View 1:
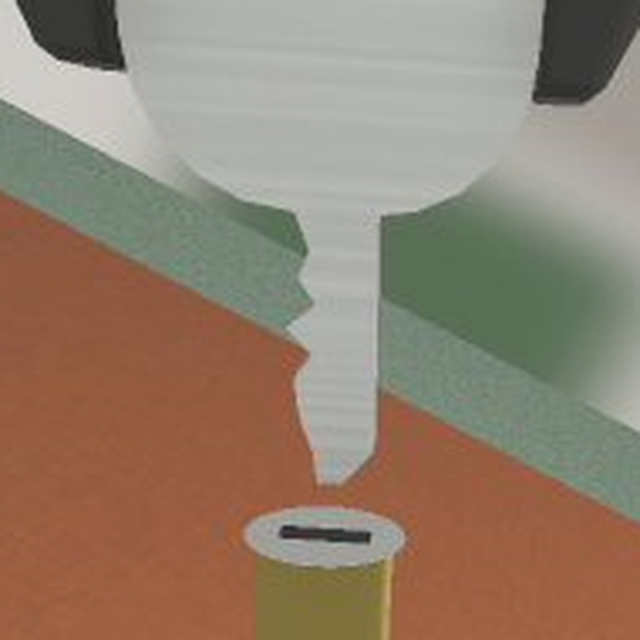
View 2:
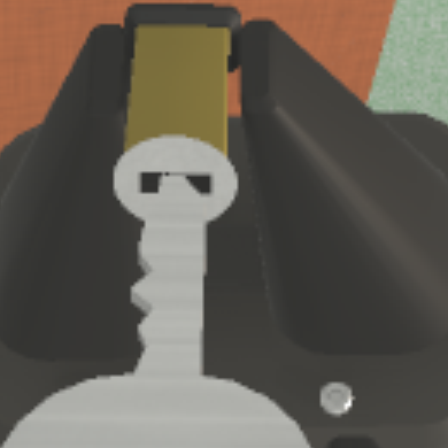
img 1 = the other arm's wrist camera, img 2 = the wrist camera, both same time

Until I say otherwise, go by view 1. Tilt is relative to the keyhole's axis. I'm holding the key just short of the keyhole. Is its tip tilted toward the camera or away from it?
Away from the camera.
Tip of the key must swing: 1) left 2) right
1
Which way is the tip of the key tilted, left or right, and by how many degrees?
Right, 2 degrees
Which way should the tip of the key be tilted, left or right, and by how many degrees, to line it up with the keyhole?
Left, 2 degrees
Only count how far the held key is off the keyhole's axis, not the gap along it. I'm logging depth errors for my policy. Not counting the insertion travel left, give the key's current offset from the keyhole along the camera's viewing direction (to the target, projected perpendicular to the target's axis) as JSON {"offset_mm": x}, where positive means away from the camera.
{"offset_mm": 4}
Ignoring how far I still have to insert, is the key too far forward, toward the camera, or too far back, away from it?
It's too far back.
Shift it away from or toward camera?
Toward
